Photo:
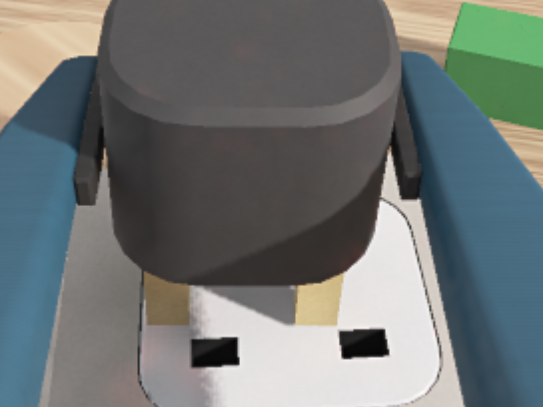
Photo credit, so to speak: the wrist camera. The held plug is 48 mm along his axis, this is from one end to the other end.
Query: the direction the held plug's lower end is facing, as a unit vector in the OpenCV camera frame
[-0.03, 0.79, 0.61]
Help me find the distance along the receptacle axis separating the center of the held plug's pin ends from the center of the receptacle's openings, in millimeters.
1 mm
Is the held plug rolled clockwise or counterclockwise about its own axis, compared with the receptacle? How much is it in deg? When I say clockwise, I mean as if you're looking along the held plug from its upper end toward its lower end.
Clockwise, 2°
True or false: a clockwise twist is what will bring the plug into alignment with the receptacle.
False
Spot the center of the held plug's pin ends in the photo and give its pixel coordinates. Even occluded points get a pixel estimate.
x=241, y=264
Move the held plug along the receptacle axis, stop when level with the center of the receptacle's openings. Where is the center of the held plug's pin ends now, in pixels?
x=241, y=267
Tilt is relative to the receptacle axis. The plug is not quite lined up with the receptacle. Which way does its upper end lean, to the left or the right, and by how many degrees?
To the right, 2°
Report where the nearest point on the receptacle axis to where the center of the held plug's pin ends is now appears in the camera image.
x=284, y=290
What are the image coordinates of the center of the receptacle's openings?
x=284, y=293
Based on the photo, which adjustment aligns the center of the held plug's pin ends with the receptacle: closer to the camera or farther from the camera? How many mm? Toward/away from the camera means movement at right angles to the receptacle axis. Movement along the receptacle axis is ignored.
Closer, 5 mm
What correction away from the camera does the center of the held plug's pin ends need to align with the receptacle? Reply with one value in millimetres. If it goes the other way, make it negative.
-5
